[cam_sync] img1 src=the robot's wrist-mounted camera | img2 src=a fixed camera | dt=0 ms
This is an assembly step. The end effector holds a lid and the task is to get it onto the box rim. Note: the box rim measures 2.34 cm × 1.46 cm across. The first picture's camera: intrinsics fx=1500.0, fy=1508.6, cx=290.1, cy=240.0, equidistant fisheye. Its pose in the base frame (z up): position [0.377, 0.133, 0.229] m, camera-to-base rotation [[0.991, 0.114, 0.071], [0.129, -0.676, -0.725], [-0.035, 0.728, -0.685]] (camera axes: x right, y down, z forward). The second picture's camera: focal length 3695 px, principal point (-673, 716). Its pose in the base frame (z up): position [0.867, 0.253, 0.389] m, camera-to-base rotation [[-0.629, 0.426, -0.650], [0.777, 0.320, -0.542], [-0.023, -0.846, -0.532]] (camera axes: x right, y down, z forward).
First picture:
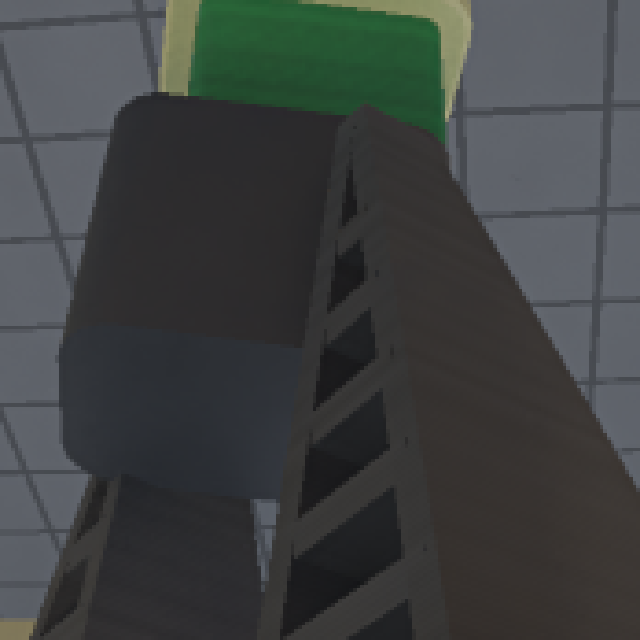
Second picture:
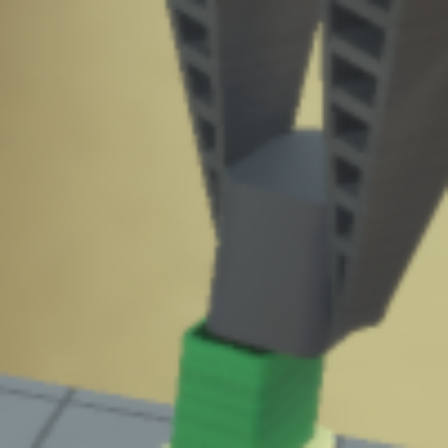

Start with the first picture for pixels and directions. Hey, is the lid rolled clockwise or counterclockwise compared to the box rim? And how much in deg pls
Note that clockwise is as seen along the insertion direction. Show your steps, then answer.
Across its leading end, its midline runs from (112, 170) to (440, 211)
Matched to the box rim, that would run from (112, 166) to (438, 215)
So it's rolled about 2° counterclockwise
So: counterclockwise, 2 deg

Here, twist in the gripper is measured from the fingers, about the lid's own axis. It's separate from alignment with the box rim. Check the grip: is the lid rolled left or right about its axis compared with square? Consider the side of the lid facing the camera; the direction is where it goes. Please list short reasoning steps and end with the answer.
Across its leading end, its midline runs from (112, 170) to (440, 211)
Square in the fingers, that would run from (135, 112) to (406, 263)
So it's rolled about 29° left
So: left

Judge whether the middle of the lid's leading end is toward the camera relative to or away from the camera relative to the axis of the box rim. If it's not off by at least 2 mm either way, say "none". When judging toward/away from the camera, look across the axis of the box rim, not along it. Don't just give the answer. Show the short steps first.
The first picture: leading end at (276, 190), box rim at (306, 223)
The second picture: leading end at (294, 317), box rim at (257, 321)
Let g be the gap along the axis, d the offset away from the first picture's camera, and s the offset to the right in the first picture
s ≈ -2.7 mm
In the first picture it looks -2.7 mm out along the axis: 0.72 g + 0.69 d + 0.01 s = -2.7
In the second picture it looks 5.3 mm across the axis (right is positive): -0.95 d - 0.32 s = 5.3
Solving: g = 0.8 mm, d = -4.7 mm
So: toward

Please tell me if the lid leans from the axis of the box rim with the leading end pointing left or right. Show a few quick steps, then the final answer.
Leading end at (276, 190)
20 mm back along its center line: (253, 376)
If it were straight, that would be at (265, 378)
The difference has a component of 12.1 px left
At about 13.19 px/mm, that's 12.1 / 13.19 = 0.9 mm
Its rear end leans asin(0.9 / 20) = 3° that way, so its leading end points right
So: right

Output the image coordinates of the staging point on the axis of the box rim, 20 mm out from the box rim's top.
(299, 408)

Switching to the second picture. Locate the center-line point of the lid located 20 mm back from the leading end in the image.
(313, 193)

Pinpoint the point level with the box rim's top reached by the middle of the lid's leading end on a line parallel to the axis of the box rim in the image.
(293, 321)

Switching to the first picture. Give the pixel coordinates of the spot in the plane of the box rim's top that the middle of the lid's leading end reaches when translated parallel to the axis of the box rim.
(276, 184)
